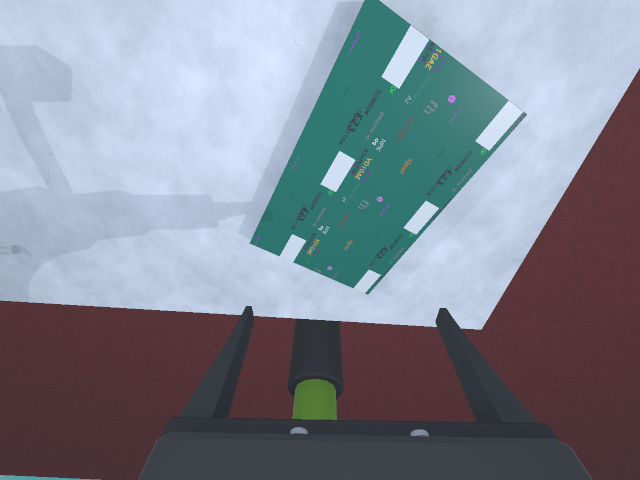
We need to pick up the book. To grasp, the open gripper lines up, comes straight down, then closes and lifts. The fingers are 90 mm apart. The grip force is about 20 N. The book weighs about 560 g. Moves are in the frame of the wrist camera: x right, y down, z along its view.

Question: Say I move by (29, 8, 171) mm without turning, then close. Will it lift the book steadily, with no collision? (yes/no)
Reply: no

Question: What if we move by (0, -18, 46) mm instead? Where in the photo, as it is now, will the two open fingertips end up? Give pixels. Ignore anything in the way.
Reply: (270, 267) and (405, 268)
